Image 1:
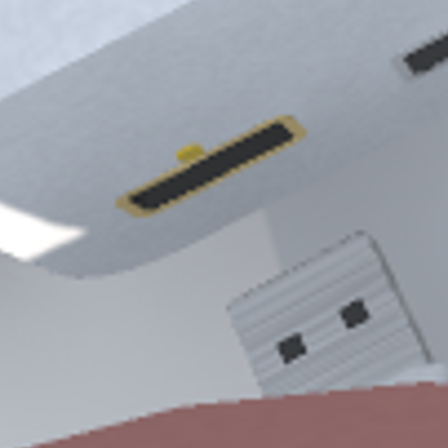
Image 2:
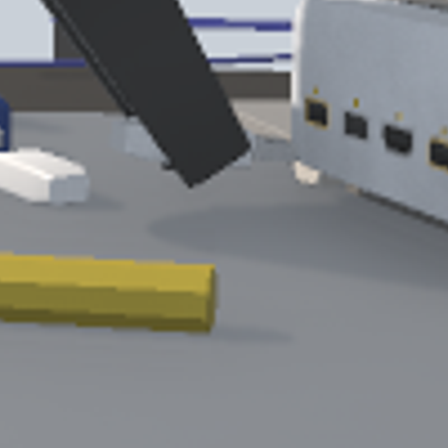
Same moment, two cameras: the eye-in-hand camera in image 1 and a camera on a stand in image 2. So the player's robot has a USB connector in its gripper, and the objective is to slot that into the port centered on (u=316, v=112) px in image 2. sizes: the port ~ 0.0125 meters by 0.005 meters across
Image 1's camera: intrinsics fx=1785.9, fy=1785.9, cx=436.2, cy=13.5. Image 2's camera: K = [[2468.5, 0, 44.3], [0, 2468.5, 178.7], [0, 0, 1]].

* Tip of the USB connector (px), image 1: (302, 273)
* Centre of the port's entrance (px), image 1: (212, 167)
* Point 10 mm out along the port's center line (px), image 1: (263, 288)
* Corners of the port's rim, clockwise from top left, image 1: (124, 198), (278, 120), (297, 137), (149, 212)
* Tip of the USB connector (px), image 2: (287, 149)
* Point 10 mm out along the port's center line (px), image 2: (278, 113)
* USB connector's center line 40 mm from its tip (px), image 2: (133, 138)
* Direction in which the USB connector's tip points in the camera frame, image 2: [0.94, 0.06, 0.35]
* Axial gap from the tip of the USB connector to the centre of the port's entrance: 7.9 mm
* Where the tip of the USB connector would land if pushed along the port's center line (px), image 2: (317, 148)
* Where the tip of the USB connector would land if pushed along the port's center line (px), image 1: (263, 183)
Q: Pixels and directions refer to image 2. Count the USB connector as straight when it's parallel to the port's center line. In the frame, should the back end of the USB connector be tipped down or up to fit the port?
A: down
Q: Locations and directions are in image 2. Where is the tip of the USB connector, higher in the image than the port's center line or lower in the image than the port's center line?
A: Lower
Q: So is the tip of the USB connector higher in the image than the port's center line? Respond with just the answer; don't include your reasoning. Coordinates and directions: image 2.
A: No
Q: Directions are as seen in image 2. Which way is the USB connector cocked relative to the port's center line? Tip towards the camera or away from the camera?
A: Away
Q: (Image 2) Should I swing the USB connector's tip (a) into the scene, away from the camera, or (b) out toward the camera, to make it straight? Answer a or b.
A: b
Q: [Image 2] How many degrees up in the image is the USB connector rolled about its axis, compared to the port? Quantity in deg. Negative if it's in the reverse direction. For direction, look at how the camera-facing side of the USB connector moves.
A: -1
